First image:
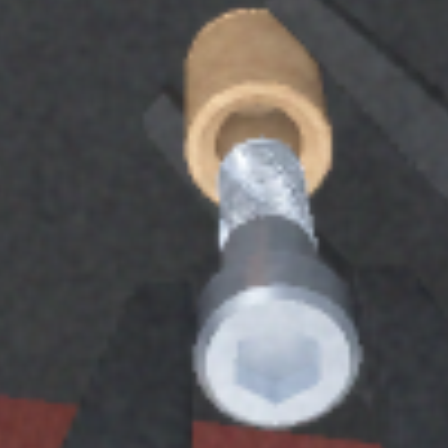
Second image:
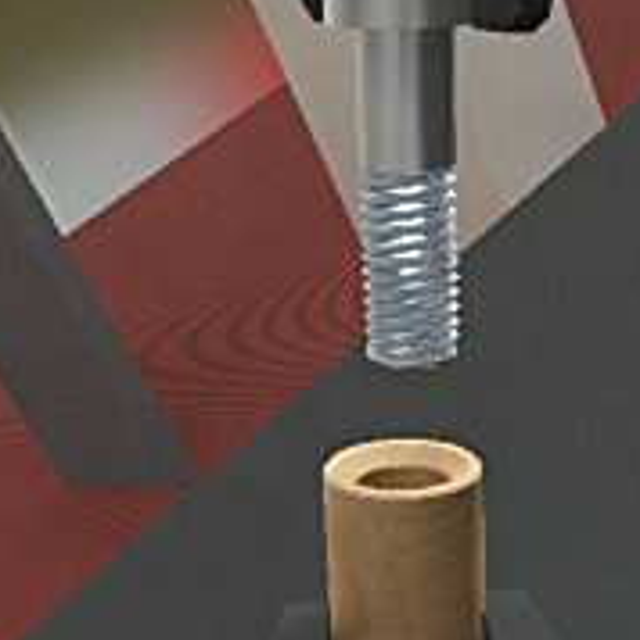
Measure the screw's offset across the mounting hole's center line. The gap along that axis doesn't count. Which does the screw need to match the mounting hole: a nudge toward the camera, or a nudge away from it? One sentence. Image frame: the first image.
It needs a nudge away from the camera.

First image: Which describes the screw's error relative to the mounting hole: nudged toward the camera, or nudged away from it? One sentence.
It's nudged toward the camera.
